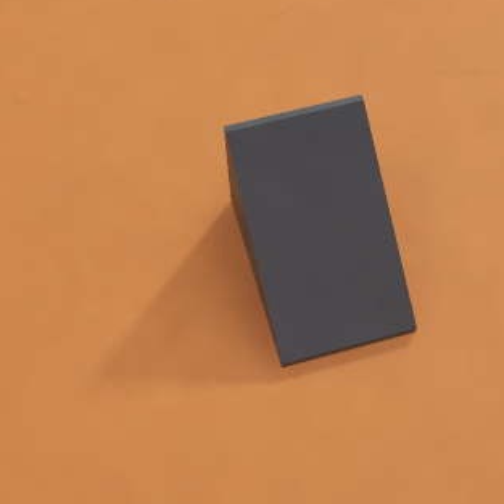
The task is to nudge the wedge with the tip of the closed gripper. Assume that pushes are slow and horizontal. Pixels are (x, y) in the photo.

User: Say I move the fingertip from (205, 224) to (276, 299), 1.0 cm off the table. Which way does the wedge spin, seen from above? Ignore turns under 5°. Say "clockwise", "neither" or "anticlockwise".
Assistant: anticlockwise
